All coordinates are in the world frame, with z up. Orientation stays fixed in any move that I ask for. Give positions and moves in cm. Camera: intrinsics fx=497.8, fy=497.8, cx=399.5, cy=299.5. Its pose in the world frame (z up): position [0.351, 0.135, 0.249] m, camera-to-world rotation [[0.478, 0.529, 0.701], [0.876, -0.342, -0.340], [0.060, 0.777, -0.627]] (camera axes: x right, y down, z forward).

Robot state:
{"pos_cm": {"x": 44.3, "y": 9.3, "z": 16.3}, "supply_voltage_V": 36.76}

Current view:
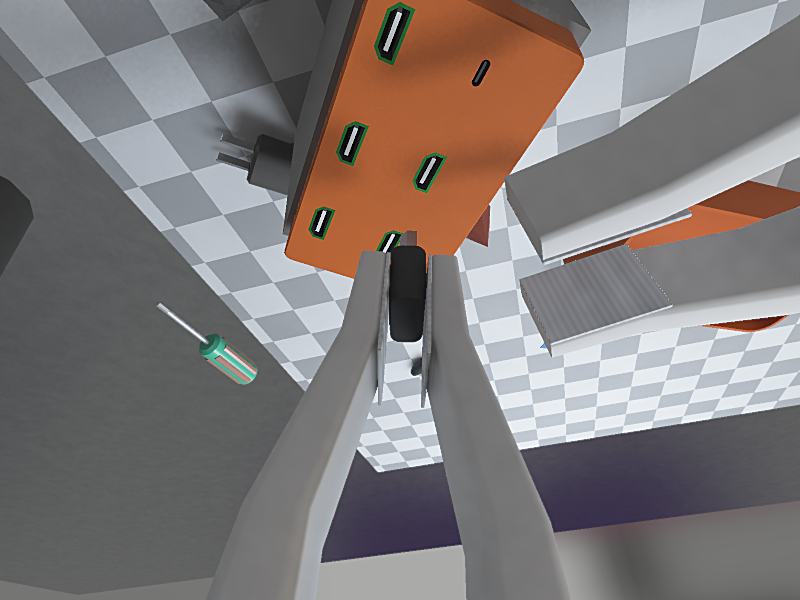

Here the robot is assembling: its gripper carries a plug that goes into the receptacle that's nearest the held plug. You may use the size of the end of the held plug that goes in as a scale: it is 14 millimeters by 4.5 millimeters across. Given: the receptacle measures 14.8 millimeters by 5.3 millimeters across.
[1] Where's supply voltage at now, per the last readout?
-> 36.76 V

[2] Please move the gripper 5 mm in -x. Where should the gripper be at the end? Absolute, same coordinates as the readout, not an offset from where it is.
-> {"x": 43.8, "y": 9.3, "z": 16.3}

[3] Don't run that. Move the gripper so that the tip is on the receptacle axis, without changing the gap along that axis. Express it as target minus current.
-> {"x": 0.8, "y": 0.2, "z": 0.1}
